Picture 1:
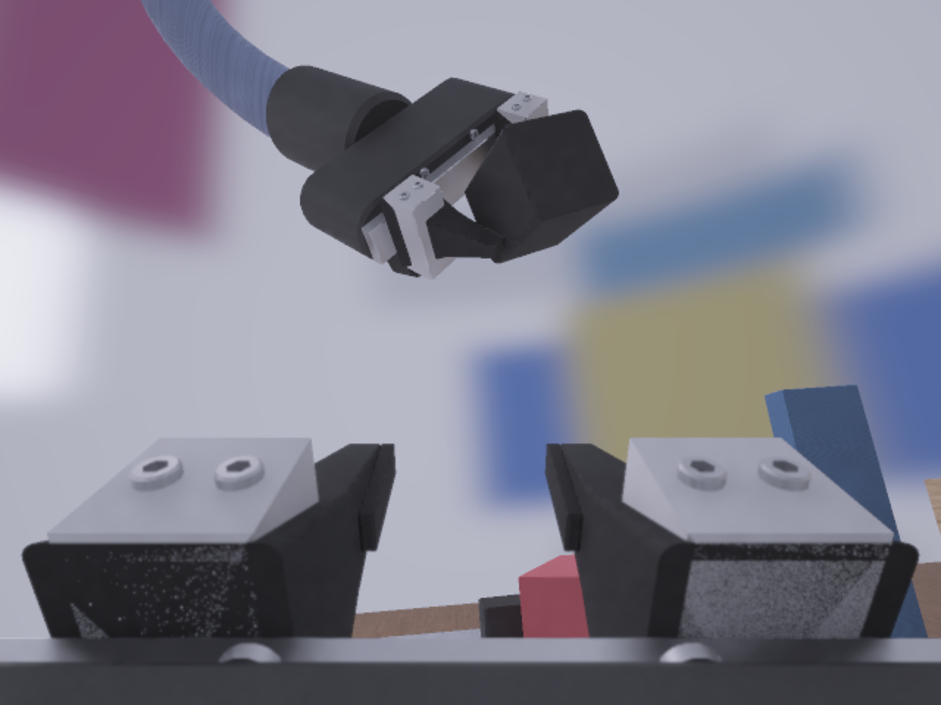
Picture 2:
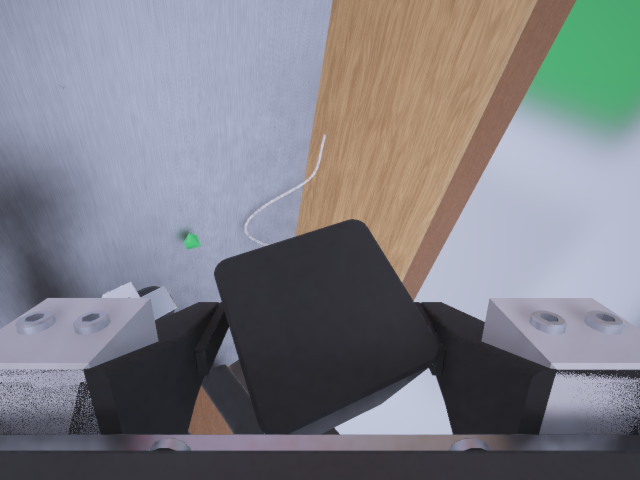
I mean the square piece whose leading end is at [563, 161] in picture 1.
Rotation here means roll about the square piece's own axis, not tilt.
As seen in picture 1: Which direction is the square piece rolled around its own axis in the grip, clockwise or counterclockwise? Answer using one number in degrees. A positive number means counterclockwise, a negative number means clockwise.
-23.5
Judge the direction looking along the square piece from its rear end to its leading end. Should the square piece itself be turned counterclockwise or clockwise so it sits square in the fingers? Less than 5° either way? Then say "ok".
clockwise
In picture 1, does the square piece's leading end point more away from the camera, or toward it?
toward
